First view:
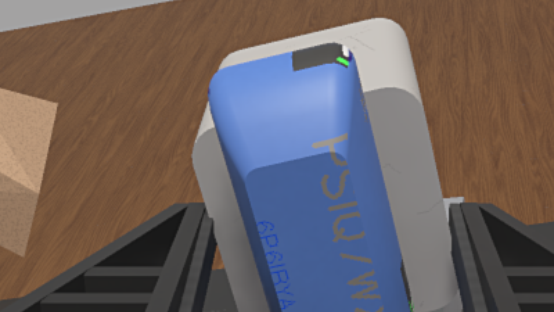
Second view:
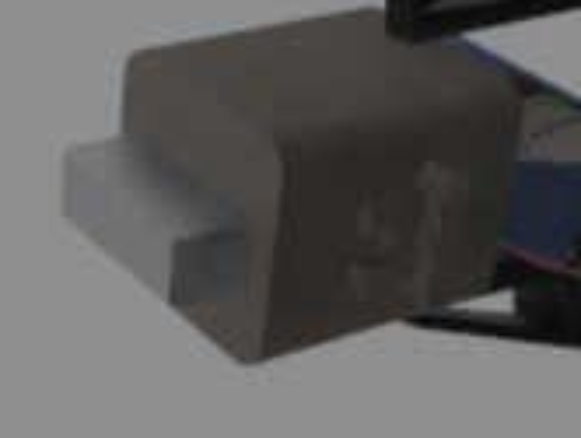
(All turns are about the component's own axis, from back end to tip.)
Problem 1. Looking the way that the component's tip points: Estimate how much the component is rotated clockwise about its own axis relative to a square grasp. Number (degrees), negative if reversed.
-13

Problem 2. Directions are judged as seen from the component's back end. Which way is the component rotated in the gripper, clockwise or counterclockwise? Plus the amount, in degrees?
counterclockwise, 13 degrees

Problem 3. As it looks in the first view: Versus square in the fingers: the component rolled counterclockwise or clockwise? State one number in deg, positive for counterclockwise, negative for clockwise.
13

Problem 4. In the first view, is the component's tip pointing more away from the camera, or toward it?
away

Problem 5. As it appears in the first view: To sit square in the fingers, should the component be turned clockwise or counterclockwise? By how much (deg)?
clockwise, 13 degrees
